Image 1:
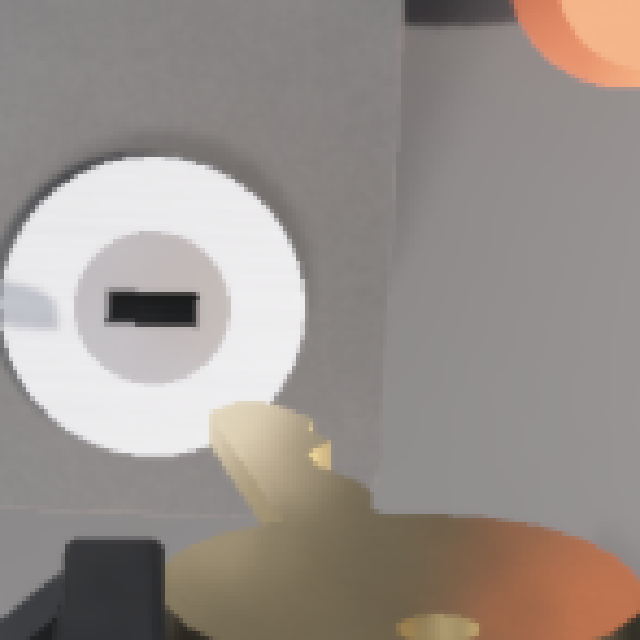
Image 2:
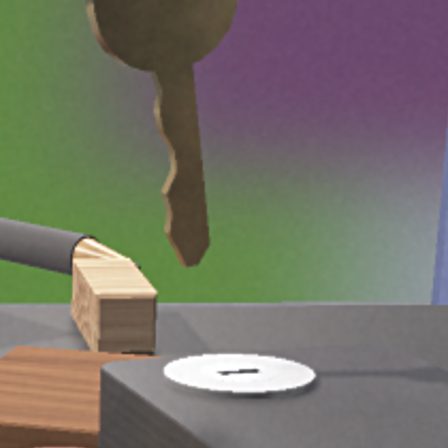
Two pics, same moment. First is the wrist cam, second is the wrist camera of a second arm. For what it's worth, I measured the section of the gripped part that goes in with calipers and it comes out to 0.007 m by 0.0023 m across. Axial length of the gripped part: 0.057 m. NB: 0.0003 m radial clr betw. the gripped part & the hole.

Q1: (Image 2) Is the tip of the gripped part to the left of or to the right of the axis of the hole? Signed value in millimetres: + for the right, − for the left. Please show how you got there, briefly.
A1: Tip at [189, 265], hole at [238, 372]
Gap along the axis ≈ 17.8 mm
Pushed straight in, it lands at [185, 368]
Its miss has a component of 53.7 px to the left
Scale that way ≈ 5.93 px/mm
Offset = 53.7 / 5.93 = 9.1 mm
So: -9.1
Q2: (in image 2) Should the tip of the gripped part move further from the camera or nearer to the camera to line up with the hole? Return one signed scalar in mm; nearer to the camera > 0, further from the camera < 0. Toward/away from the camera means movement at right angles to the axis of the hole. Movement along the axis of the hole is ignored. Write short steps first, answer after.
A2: Tip at [189, 265], hole at [238, 372]
Gap along the axis ≈ 17.8 mm
Pushed straight in, it lands at [185, 368]
Its miss has a component of 1.6 px further from the camera
Scale that way ≈ 1.44 px/mm
Offset = 1.6 / 1.44 = 1.1 mm
So: 1.1
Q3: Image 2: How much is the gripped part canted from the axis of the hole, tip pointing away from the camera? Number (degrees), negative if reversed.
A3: 4
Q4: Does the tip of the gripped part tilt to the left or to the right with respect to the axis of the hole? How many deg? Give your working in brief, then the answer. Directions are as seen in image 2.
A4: Tip at [189, 265]
30 mm back along its center line: [171, 83]
If it were straight, that would be at [198, 79]
The difference has a component of 26.1 px to the left
At about 6.26 px/mm, that's 26.1 / 6.26 = 4.2 mm
Its tail end leans asin(4.2 / 30) = 8° that way, so its tip points to the right
So: 8° right
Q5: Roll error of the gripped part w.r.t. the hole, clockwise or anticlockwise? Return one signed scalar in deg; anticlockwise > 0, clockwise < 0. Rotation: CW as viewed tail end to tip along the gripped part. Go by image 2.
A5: 2
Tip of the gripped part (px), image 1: [249, 415]
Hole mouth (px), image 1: [152, 308]
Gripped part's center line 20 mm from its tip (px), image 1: [303, 487]
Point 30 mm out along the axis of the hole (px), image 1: [138, 388]
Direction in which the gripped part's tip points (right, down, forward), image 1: [-0.17, -0.07, 0.98]
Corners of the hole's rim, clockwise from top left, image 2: [214, 371], [256, 368], [263, 372], [221, 375]
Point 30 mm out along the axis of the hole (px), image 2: [248, 193]
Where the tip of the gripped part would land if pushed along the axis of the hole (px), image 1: [245, 365]
